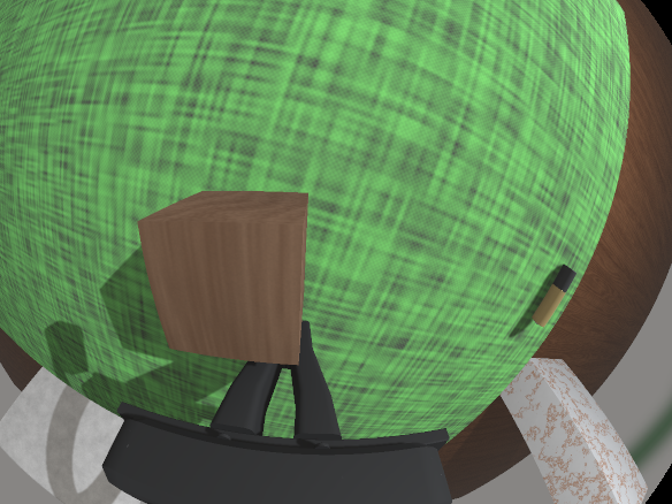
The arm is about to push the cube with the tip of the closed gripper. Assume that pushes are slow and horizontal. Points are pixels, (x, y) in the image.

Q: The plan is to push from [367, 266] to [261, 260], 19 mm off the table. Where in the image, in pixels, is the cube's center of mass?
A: [239, 266]

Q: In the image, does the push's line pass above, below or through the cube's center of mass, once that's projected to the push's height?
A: Through it

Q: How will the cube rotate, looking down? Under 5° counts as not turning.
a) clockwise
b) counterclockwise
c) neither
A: c
